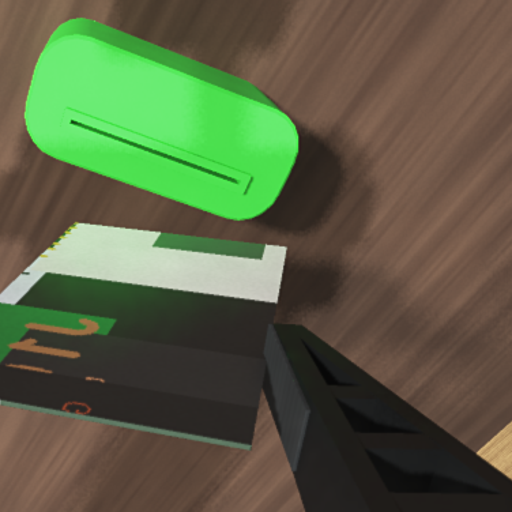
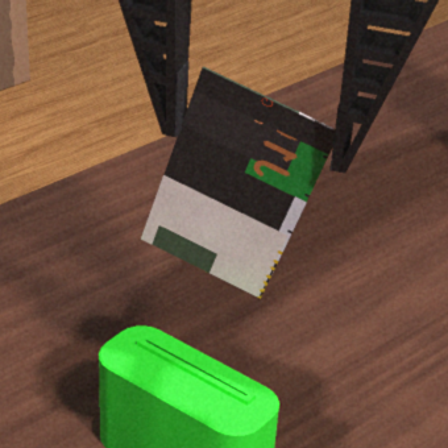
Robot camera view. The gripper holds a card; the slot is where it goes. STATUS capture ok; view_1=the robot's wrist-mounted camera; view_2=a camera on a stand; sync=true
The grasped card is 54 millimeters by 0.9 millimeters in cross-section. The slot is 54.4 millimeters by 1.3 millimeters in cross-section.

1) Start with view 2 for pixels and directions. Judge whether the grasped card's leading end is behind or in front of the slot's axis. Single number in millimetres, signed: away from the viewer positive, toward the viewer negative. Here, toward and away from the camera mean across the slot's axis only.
9
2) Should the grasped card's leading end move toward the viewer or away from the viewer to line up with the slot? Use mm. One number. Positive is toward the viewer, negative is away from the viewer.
9
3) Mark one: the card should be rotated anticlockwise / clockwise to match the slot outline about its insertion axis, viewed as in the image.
clockwise
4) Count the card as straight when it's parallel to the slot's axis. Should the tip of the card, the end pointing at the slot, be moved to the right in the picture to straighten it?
Yes
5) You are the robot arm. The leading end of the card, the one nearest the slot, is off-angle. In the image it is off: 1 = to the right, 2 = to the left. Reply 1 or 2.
2
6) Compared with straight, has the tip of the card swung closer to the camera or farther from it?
farther
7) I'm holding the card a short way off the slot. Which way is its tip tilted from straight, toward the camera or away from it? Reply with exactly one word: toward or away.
away
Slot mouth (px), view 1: (157, 152)
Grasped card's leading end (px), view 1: (177, 235)
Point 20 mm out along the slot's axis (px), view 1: (162, 171)
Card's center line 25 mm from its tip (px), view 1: (156, 271)
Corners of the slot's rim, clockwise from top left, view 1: (74, 120), (238, 179), (236, 183), (72, 124)
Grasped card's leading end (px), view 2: (200, 268)
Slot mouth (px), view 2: (194, 366)
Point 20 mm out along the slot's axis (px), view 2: (196, 329)
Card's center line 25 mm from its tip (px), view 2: (219, 223)
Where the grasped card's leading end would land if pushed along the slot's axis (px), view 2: (196, 352)
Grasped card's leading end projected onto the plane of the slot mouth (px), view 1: (164, 183)
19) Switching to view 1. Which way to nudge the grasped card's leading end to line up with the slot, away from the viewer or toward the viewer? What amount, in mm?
9 mm toward
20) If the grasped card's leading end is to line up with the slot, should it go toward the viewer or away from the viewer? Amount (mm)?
9 mm toward
